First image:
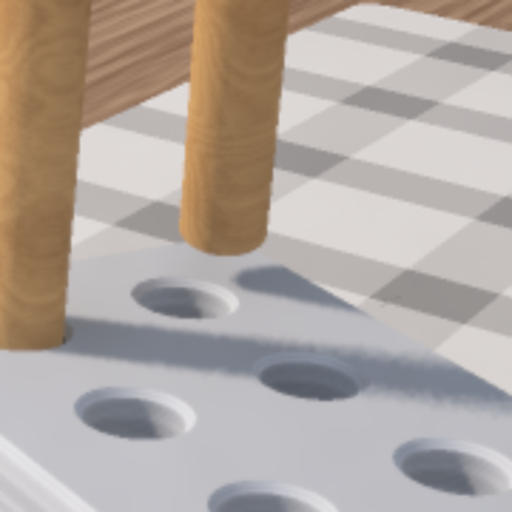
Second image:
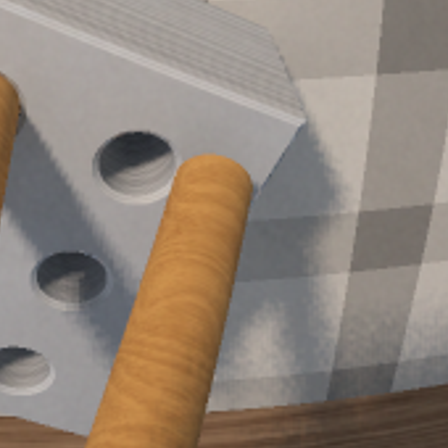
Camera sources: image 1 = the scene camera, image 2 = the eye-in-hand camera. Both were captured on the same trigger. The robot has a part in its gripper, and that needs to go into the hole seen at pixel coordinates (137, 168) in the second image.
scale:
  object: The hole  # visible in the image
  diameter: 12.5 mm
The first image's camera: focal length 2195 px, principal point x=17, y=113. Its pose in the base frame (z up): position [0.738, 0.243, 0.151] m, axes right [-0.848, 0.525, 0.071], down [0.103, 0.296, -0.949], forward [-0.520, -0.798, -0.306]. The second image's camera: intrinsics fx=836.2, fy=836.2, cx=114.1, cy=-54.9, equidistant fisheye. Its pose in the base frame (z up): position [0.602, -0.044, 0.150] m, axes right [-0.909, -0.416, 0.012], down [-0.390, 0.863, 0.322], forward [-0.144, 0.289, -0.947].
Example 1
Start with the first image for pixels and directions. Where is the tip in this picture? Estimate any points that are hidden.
x=223, y=229
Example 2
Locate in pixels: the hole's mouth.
x=184, y=297
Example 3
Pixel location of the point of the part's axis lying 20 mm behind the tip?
x=233, y=111
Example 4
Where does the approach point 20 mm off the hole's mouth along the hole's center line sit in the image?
x=199, y=159
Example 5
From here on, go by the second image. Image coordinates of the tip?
x=213, y=184
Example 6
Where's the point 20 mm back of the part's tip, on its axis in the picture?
x=189, y=278
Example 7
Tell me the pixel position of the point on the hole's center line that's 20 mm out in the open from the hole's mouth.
x=142, y=247
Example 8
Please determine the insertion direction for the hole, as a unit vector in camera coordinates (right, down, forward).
[-0.01, -0.32, 0.95]
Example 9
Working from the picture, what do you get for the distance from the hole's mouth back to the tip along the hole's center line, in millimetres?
6.5
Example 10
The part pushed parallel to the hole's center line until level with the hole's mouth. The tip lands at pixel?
x=208, y=161
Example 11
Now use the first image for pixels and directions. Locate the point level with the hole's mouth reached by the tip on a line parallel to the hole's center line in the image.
x=218, y=272
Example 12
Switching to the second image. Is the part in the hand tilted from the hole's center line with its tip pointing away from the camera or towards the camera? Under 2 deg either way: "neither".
towards
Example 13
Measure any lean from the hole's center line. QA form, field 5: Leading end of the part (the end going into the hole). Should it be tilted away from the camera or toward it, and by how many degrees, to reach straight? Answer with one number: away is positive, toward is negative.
4.5°
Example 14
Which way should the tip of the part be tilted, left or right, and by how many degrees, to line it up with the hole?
Left, 16.2 degrees
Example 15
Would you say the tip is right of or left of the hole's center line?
right
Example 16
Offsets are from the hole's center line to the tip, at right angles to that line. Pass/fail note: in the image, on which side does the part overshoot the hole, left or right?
Right
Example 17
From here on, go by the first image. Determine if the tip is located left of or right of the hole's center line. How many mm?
4.2 mm right
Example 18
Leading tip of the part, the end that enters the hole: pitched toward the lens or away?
Away
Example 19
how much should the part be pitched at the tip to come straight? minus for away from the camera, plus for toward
+16.8°
